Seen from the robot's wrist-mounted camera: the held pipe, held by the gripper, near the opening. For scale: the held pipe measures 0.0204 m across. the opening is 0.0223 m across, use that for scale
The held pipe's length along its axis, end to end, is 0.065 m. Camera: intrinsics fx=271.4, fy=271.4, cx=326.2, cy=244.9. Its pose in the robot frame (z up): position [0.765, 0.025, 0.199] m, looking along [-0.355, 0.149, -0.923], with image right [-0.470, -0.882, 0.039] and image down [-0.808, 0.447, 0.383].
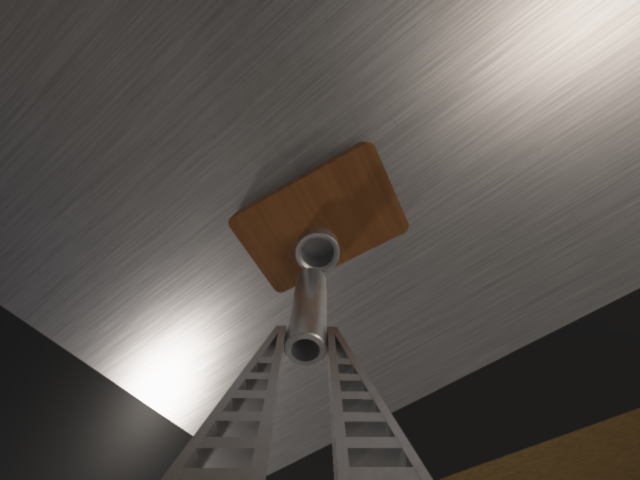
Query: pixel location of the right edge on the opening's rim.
(334, 254)
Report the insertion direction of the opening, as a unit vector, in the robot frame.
[0.00, 0.00, -1.00]
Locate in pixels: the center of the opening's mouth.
(317, 254)
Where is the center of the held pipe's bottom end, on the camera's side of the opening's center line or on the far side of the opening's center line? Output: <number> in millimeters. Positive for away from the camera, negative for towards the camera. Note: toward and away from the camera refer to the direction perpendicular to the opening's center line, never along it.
20
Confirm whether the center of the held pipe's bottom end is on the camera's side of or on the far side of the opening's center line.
far side
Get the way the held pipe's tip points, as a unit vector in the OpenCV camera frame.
[-0.01, -0.38, 0.92]
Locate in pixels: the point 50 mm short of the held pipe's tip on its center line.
(307, 329)
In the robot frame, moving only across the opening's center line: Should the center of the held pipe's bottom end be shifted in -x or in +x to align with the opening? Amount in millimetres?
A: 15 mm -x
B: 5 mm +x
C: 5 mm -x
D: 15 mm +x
D
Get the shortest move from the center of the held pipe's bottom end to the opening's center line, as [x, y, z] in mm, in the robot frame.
[15.0, -13.2, 0.0]
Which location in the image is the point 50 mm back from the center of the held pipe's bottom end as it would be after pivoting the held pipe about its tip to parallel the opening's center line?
(310, 329)
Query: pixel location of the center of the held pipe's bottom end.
(311, 280)
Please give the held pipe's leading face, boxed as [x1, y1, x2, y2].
[296, 267, 326, 293]
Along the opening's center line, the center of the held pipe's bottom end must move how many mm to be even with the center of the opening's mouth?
2 mm
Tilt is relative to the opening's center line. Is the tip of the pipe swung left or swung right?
It's swung right.
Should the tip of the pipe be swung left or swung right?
It should be swung left.
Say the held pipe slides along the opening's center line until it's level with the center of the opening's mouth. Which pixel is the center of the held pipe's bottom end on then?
(311, 279)
